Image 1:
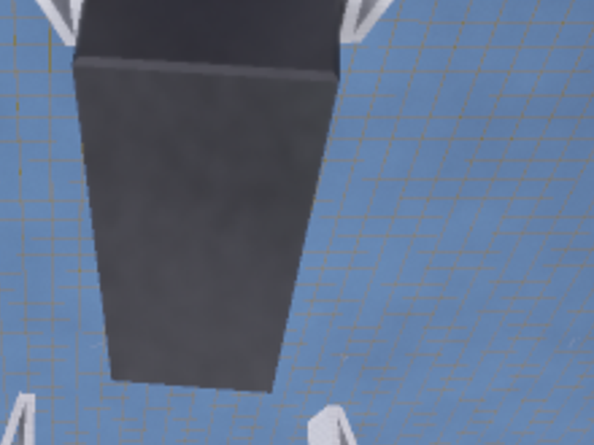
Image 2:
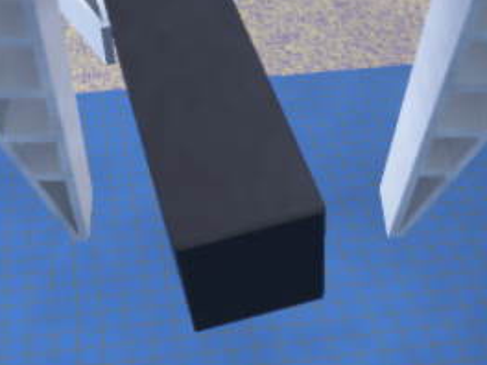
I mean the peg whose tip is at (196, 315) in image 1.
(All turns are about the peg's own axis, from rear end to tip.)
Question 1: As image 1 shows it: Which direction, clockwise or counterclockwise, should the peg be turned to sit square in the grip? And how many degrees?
Counterclockwise, 5°

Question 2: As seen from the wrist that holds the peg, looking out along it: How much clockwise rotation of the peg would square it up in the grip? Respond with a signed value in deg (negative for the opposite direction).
-5

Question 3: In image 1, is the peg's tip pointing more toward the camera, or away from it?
Away

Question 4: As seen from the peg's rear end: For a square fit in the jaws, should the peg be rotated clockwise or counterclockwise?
Counterclockwise

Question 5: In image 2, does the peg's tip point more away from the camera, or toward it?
Toward

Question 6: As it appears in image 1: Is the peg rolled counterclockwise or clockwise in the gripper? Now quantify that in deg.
Clockwise, 5°
